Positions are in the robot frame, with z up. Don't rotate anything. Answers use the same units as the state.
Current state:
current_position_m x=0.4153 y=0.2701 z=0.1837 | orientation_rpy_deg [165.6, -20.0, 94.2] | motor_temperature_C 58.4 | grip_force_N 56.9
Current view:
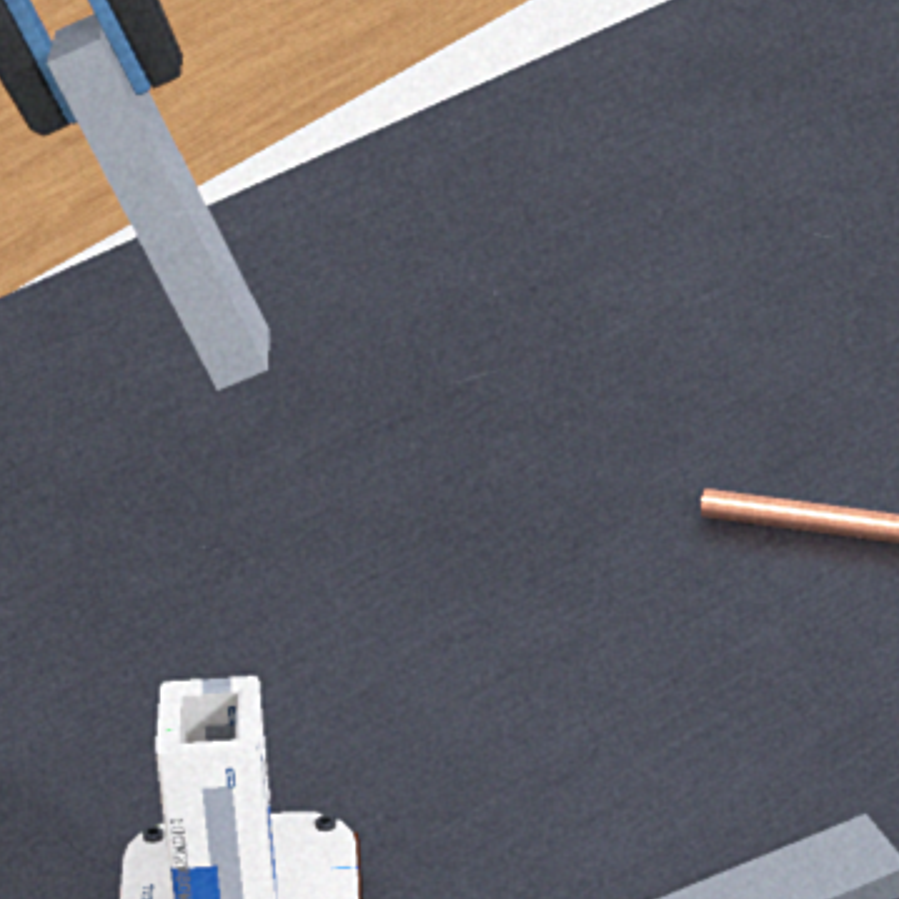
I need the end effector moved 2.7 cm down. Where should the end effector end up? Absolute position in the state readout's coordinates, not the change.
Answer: x=0.4153 y=0.2701 z=0.1567
